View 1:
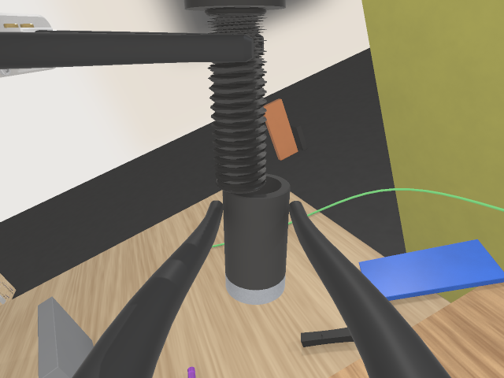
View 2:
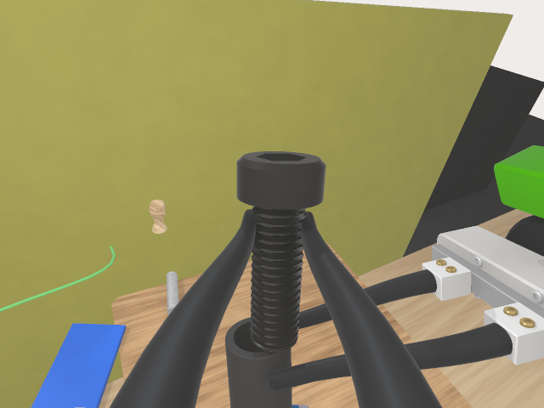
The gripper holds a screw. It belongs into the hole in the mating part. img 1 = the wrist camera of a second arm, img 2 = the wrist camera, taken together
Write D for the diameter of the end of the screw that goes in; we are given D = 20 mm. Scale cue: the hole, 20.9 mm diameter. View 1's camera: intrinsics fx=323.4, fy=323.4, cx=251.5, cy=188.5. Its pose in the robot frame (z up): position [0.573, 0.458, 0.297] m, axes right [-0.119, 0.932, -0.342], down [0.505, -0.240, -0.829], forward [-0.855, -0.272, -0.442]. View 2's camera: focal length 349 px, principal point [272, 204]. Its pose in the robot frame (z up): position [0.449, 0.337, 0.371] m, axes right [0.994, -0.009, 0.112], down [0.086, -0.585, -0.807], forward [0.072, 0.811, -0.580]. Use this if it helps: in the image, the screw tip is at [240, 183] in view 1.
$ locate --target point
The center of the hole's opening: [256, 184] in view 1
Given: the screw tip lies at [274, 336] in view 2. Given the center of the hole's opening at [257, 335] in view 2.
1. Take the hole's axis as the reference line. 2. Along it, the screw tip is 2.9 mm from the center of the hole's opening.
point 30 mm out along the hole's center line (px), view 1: [256, 109]
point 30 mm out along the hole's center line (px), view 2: [254, 271]
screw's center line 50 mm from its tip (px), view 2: [278, 221]
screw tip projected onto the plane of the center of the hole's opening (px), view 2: [274, 342]
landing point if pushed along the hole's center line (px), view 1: [241, 189]
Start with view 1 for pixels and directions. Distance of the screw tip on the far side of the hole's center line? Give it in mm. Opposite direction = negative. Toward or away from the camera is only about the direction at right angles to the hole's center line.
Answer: -5.9
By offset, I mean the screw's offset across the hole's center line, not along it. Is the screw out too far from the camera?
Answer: No
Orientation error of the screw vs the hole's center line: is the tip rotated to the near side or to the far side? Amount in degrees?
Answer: far side, 4°
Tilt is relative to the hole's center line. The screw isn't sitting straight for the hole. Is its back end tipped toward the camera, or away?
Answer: Toward
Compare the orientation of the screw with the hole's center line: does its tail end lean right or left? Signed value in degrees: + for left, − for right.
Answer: 1
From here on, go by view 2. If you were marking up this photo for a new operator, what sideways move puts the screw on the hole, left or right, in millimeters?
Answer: Left, 6.7 mm
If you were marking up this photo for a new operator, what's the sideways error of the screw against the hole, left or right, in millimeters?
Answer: Right, 6.7 mm
